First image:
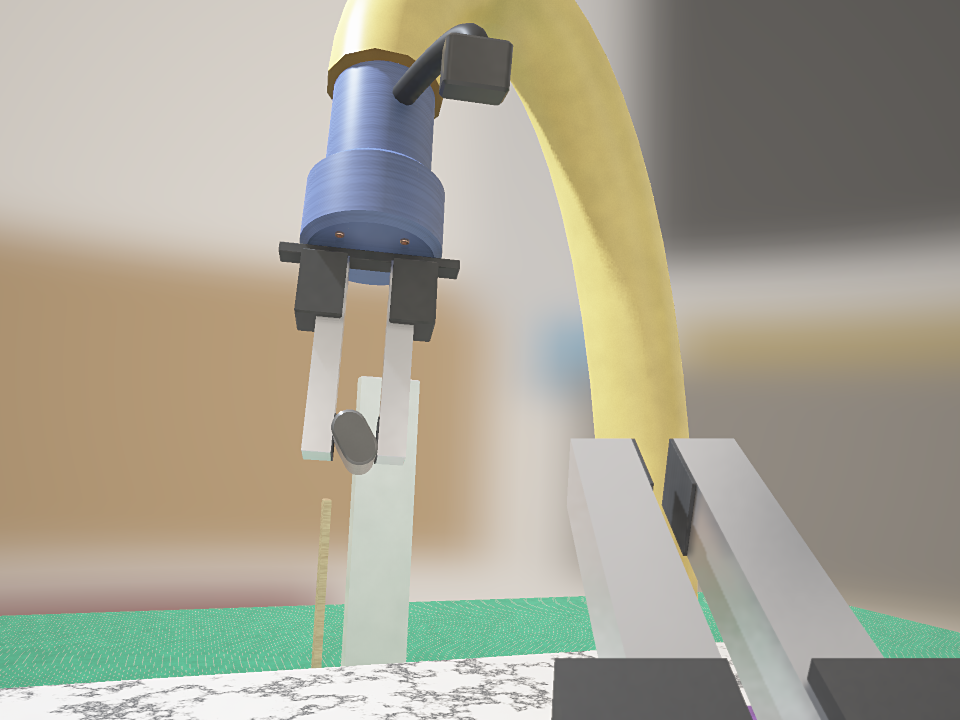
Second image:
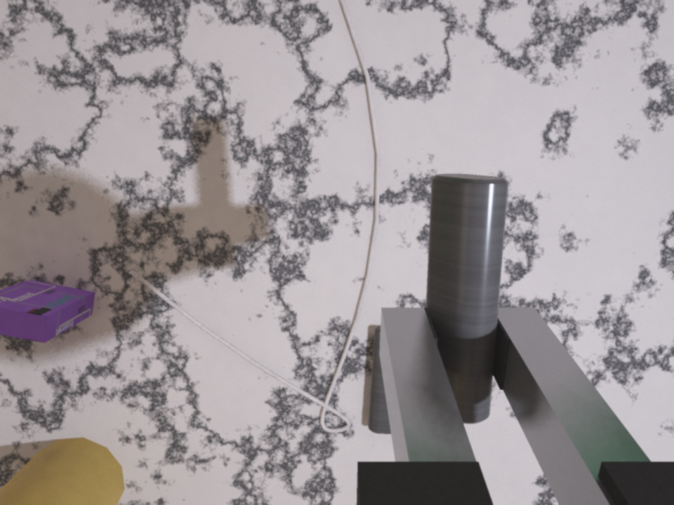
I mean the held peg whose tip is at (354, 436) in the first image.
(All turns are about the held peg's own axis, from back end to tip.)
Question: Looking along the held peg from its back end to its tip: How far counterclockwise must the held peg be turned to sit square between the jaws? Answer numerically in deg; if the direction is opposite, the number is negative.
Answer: 32
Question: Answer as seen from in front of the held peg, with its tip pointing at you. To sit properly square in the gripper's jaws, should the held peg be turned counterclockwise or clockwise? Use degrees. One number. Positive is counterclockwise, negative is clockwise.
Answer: -32
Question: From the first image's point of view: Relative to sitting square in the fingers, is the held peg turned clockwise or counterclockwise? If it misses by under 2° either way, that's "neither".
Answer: counterclockwise
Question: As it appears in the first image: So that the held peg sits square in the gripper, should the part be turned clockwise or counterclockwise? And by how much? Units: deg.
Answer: 32° clockwise
